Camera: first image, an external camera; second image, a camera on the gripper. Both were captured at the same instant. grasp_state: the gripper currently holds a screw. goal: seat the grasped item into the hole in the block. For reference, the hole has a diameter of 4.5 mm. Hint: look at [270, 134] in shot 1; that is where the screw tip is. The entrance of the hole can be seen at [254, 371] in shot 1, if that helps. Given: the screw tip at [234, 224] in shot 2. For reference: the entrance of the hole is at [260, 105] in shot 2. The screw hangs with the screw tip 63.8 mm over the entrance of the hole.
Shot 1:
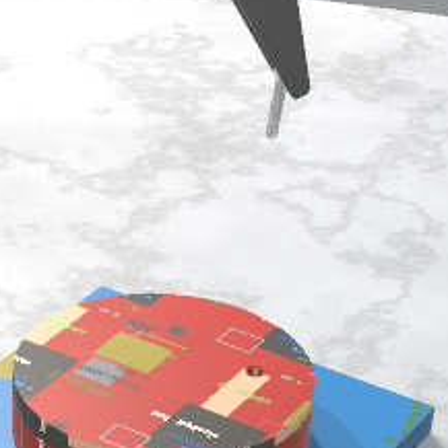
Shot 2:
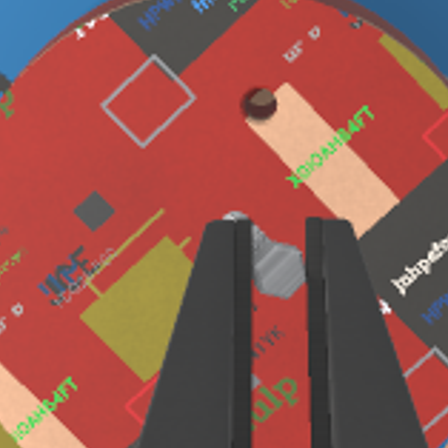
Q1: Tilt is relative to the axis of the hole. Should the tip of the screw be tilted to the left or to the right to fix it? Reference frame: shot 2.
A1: The tip should be tilted to the right.
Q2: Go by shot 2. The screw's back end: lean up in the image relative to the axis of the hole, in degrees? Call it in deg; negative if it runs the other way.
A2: 0
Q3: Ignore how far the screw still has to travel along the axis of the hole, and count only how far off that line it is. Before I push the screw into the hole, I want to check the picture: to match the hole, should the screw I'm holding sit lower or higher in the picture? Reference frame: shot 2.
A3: higher
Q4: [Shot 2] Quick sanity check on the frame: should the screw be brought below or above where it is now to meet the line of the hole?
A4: Above
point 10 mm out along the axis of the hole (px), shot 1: [258, 337]
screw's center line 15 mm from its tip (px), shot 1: [281, 82]
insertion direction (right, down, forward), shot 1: [-0.04, 0.76, 0.64]
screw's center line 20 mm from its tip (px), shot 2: [281, 272]
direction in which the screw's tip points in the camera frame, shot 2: [-0.22, -0.22, 0.95]
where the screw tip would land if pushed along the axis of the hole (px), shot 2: [242, 112]
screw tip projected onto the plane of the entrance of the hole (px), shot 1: [248, 366]
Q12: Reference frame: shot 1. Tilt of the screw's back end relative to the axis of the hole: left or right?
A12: right
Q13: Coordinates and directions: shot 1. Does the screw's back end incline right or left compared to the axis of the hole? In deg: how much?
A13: right, 5°
